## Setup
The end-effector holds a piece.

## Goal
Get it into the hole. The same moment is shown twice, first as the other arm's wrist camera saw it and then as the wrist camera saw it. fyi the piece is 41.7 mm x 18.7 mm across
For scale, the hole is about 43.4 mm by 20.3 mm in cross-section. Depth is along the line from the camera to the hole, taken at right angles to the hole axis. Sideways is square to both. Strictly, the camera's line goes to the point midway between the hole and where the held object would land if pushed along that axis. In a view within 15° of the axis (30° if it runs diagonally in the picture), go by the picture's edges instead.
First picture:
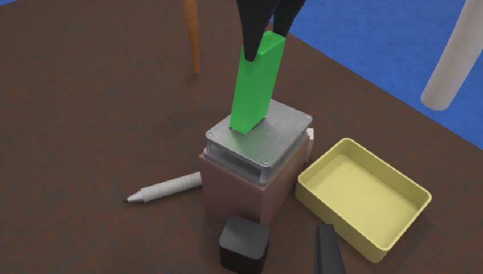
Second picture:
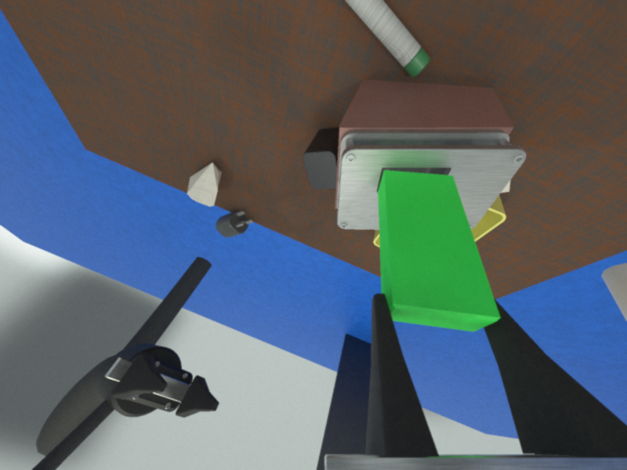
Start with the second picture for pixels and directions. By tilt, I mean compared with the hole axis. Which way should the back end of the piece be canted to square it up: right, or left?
It should be canted right.

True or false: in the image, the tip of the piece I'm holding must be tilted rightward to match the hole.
False

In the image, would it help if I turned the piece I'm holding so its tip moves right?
No
